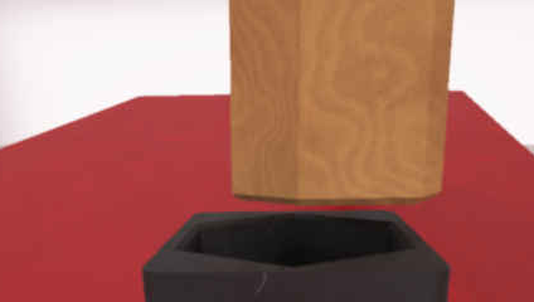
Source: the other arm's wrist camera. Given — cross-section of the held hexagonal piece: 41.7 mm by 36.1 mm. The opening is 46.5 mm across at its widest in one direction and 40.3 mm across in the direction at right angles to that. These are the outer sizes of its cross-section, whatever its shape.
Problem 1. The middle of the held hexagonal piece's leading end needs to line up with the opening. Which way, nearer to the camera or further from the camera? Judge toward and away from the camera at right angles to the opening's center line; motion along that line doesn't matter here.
nearer
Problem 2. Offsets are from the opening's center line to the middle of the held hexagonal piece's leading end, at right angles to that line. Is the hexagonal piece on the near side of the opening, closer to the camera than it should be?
No
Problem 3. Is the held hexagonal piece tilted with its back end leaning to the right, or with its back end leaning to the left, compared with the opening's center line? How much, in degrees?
0 degrees
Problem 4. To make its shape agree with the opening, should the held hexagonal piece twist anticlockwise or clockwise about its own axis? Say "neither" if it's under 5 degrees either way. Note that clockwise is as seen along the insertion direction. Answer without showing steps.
anticlockwise
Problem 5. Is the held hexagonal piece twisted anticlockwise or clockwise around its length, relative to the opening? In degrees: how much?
clockwise, 22 degrees
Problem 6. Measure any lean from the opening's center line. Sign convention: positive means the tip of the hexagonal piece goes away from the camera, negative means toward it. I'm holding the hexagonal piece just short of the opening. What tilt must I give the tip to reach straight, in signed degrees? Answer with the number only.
5
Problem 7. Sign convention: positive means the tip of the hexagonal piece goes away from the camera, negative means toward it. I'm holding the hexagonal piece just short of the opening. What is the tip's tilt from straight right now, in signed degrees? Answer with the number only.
-5
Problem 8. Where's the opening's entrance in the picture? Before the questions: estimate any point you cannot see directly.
[293, 234]
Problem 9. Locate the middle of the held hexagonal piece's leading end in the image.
[337, 198]
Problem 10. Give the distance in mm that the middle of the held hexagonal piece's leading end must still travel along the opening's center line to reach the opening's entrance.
6 mm
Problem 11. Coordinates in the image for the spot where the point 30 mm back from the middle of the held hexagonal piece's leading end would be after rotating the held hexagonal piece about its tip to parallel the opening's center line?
[342, 30]
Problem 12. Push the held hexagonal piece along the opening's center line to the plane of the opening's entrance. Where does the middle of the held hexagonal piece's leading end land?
[336, 229]
